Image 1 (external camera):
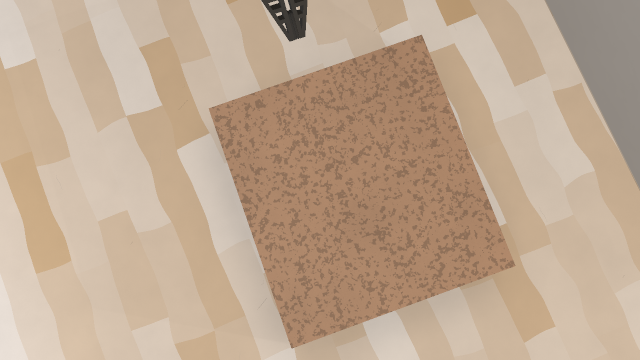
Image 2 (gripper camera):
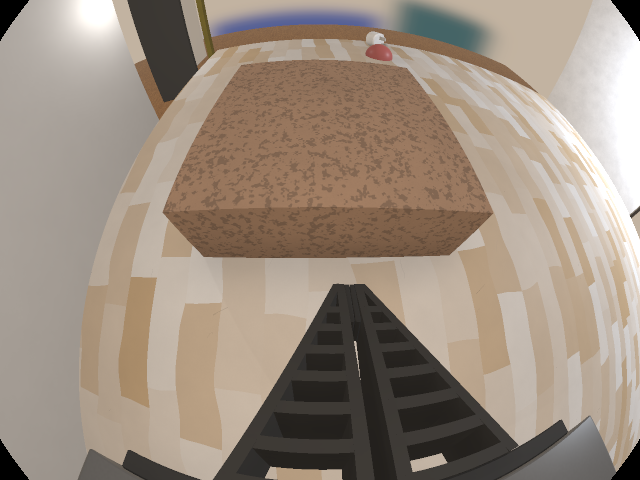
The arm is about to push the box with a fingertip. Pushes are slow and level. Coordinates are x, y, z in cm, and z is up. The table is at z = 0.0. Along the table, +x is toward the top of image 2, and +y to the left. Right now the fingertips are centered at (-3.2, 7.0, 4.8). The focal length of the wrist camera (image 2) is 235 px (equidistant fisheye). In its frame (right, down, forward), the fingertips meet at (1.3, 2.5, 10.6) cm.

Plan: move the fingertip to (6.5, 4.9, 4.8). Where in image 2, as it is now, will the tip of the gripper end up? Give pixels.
(368, 151)

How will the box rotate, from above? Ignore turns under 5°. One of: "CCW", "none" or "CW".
CCW
